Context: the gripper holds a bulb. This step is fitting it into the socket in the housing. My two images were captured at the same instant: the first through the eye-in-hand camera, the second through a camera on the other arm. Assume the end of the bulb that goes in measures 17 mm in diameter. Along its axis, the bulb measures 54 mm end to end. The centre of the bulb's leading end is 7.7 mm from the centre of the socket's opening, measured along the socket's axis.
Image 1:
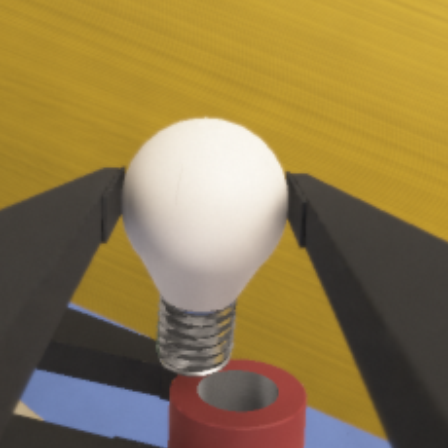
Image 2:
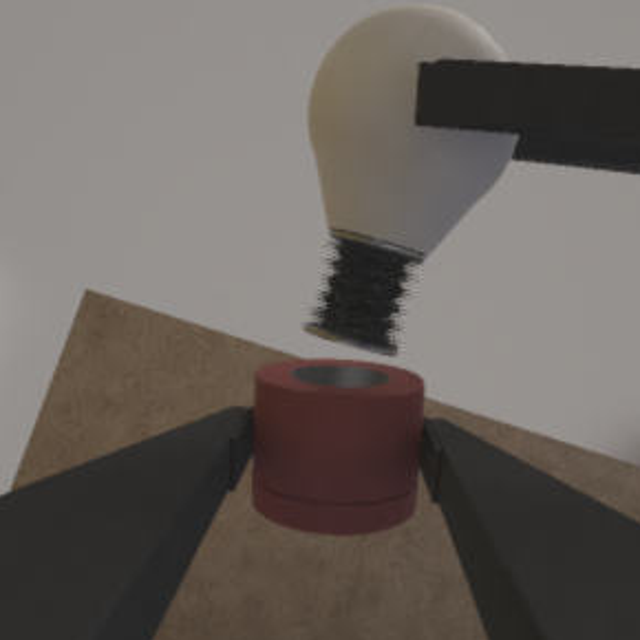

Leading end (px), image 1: [194, 352]
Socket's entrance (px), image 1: [238, 389]
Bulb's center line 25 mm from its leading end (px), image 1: [201, 254]
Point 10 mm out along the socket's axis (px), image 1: [239, 346]
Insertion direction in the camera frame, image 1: [-0.04, 0.99, 0.12]
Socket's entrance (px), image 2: [340, 375]
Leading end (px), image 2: [349, 343]
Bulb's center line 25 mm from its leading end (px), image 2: [391, 194]
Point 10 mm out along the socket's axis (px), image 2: [343, 319]
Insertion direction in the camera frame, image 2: [-0.05, 0.98, 0.19]
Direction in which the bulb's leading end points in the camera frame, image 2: [-0.27, 0.96, 0.08]
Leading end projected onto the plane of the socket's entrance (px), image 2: [347, 388]
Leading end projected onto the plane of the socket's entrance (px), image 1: [193, 385]
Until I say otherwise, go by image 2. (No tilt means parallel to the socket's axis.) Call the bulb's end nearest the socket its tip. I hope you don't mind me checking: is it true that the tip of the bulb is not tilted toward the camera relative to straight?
No
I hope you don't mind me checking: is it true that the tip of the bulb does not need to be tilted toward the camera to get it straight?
Yes
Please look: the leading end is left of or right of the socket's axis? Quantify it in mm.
1 mm right
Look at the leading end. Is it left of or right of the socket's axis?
Right
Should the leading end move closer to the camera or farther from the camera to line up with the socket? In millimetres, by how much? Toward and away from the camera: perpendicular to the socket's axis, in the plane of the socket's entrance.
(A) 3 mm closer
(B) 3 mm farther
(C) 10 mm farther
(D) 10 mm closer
C
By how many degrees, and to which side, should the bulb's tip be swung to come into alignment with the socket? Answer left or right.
13 degrees, right
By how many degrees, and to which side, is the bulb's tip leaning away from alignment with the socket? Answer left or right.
13 degrees, left
